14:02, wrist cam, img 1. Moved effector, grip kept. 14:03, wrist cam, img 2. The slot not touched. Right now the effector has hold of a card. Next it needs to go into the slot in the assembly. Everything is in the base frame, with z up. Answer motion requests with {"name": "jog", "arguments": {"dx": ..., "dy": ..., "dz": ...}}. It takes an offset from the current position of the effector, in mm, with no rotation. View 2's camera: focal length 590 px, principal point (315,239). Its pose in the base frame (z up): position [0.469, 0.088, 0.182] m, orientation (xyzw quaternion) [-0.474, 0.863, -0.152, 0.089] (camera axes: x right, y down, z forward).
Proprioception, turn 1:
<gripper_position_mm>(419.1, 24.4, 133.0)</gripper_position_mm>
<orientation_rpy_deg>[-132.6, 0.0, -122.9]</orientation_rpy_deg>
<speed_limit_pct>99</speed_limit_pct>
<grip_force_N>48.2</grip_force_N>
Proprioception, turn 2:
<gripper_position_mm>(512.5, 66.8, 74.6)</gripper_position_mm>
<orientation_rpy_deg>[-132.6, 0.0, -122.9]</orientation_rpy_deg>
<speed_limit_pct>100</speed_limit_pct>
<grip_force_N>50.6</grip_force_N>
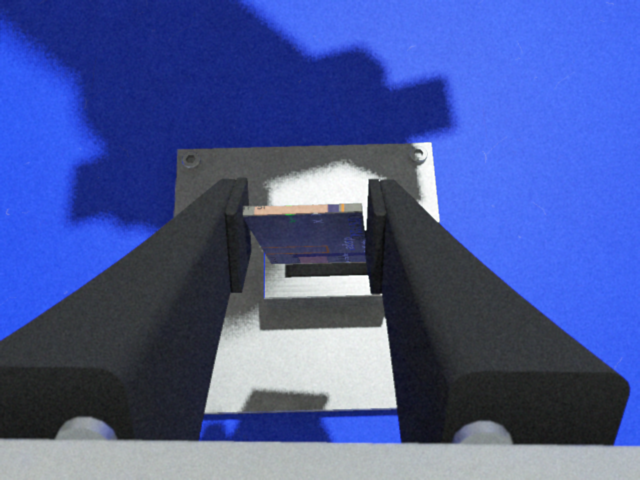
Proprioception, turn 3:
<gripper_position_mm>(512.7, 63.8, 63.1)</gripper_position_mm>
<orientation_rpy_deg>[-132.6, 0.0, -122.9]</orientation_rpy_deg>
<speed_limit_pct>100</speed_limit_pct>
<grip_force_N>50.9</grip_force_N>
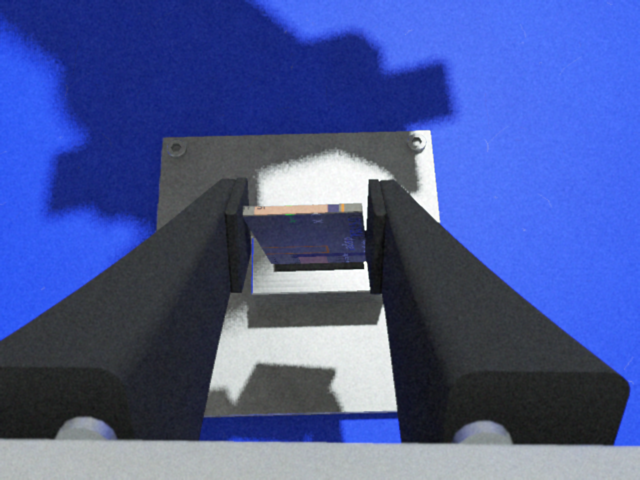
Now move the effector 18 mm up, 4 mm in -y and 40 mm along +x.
{"name": "jog", "arguments": {"dx": 40.0, "dy": -4.0, "dz": 18.0}}

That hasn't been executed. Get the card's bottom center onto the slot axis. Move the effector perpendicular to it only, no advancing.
{"name": "jog", "arguments": {"dx": 6.1, "dy": -3.7, "dz": 0.0}}
